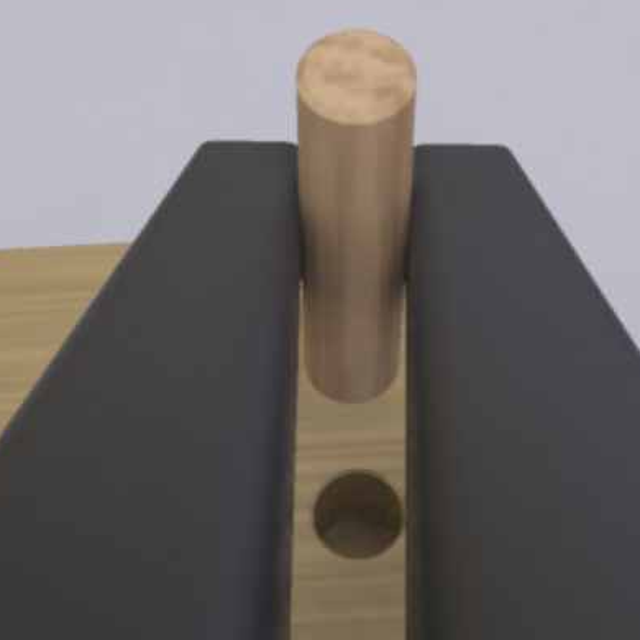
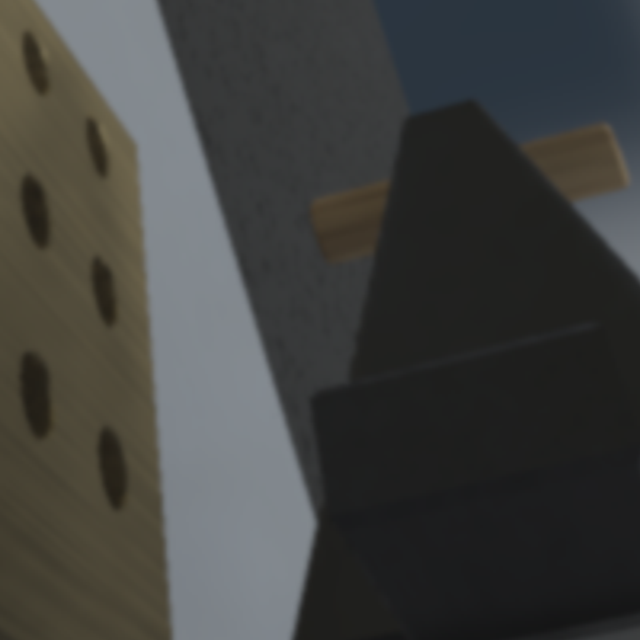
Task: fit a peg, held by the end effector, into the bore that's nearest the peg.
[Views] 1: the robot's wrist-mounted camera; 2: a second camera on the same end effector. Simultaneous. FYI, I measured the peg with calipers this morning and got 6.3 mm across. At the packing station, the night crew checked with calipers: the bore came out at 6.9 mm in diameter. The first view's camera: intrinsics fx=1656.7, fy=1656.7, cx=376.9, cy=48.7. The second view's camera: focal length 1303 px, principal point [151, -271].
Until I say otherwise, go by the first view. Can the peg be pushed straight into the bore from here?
Yes. It's lined up and straight, so slide it straight in.
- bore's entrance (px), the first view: [357, 513]
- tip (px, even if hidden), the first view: [352, 363]
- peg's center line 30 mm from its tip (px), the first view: [356, 73]
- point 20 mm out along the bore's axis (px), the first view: [356, 387]
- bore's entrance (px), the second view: [105, 291]
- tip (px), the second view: [319, 233]
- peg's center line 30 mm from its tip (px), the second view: [616, 154]
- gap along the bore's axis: 23 mm
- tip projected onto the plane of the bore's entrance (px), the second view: [104, 290]
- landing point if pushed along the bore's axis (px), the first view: [354, 513]

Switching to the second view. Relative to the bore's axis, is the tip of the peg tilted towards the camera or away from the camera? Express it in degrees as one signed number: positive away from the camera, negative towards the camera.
-1
